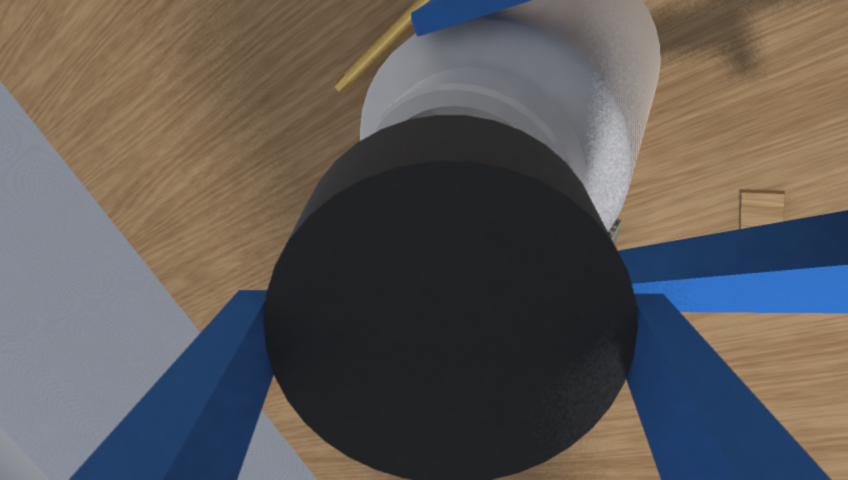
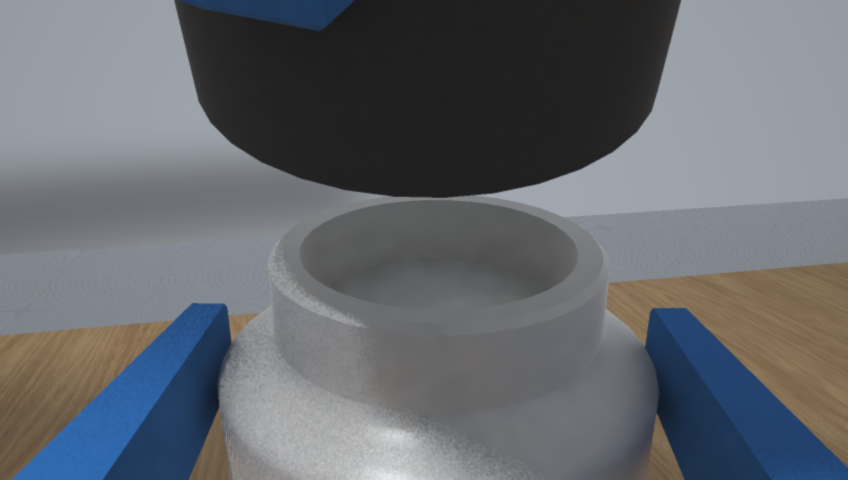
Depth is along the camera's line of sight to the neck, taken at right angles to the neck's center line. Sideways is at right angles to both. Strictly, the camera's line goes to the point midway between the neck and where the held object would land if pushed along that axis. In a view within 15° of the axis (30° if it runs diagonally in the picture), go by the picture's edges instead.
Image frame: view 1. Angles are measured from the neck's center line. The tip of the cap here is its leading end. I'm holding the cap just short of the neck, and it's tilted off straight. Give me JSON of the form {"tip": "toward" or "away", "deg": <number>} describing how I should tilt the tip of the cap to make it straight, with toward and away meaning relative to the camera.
{"tip": "toward", "deg": 15.8}
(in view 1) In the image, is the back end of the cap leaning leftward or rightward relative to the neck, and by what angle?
Rightward, 12.7°
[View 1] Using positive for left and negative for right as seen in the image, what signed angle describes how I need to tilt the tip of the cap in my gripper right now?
-12.7°
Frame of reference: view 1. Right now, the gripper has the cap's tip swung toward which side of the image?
Left
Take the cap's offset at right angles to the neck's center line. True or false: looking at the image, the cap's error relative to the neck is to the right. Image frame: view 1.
True
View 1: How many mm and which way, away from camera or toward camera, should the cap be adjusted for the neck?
4 mm away from the camera.
